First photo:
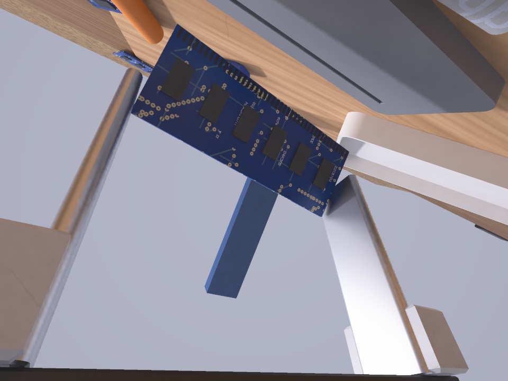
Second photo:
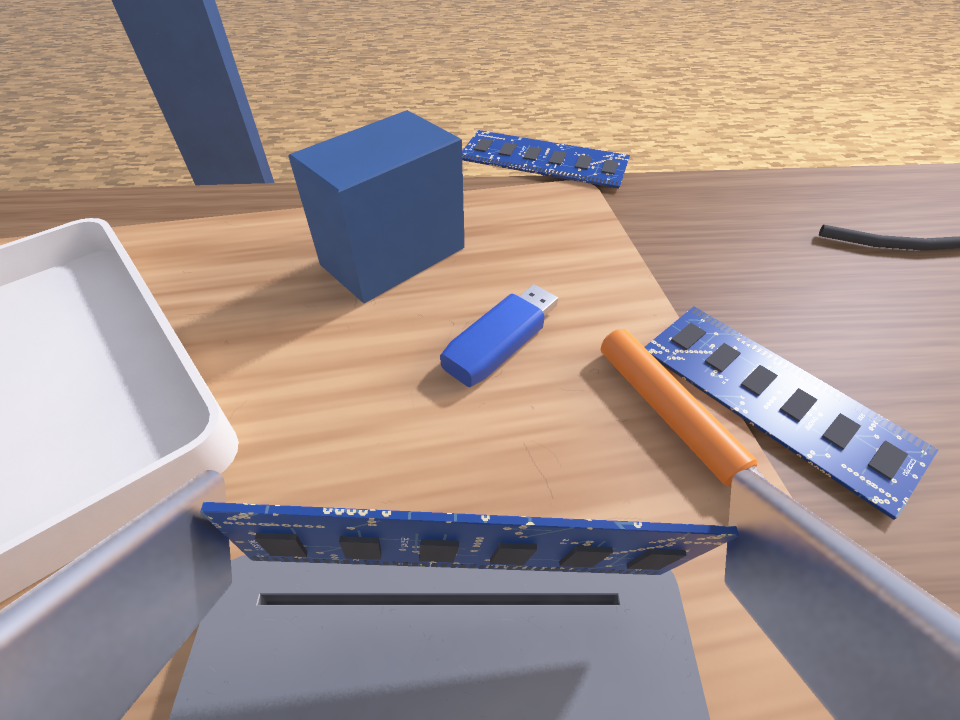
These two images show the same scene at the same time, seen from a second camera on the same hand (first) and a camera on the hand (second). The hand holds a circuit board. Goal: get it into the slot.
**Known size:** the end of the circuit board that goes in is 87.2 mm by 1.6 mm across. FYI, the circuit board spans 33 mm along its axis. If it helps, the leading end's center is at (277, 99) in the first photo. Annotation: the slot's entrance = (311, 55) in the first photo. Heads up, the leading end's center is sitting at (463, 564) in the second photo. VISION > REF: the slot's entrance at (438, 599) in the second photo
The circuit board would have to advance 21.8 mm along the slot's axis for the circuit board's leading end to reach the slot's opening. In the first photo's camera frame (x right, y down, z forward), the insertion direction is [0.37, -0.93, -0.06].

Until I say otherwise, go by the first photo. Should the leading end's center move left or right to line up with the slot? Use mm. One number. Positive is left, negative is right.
-6
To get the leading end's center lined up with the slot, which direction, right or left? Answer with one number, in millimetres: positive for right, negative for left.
6
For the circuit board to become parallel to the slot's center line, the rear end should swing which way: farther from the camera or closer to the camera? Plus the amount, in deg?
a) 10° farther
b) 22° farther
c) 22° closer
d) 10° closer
a
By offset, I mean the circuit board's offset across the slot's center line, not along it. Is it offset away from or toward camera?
Toward
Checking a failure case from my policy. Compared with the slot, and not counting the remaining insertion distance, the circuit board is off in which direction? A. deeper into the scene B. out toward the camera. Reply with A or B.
B
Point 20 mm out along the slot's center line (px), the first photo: (293, 102)
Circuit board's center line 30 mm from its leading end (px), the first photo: (246, 166)
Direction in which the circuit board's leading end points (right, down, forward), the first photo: [0.41, -0.90, 0.11]
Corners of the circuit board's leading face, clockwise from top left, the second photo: (264, 553), (649, 567), (650, 575), (262, 561)
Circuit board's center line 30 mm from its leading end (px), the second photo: (481, 525)
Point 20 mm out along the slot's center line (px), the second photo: (432, 570)
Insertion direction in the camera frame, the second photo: [0.00, 0.66, 0.76]
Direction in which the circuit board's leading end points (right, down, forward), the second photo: [-0.12, 0.54, 0.83]
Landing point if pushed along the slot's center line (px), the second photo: (465, 596)
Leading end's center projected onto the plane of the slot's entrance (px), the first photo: (298, 46)
